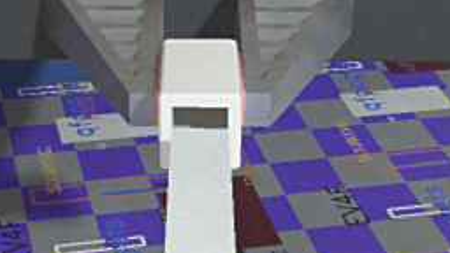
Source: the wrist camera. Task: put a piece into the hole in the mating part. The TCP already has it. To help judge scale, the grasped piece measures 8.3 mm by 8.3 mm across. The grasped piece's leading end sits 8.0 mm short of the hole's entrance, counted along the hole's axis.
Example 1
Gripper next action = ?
It's lined up and straight, so push it straight in.
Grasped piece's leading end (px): (200, 154)
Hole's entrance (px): (200, 133)
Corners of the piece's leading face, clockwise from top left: (171, 128), (228, 128), (228, 180), (172, 180)
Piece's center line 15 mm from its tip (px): (200, 200)
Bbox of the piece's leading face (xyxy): [171, 128, 228, 180]
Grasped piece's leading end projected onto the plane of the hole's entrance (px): (200, 133)
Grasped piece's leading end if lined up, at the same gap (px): (200, 154)
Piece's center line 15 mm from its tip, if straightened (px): (200, 200)
